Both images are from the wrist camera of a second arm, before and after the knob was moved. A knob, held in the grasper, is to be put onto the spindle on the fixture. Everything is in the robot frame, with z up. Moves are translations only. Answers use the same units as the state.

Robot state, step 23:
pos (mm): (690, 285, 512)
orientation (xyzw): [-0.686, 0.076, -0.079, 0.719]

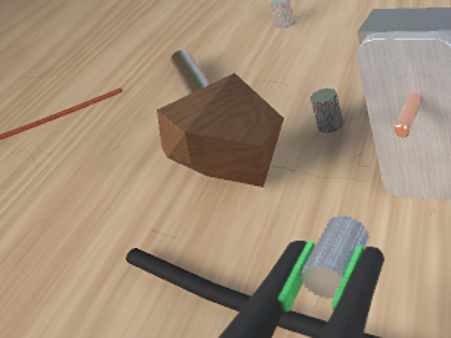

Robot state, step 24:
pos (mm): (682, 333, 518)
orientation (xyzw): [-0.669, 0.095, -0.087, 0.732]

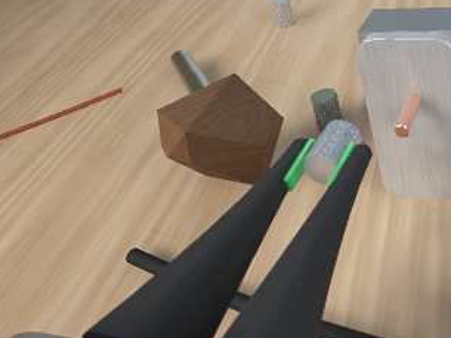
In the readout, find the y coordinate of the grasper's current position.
333 mm

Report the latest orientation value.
[-0.669, 0.095, -0.087, 0.732]

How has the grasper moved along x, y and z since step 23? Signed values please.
(-8, 48, 6)
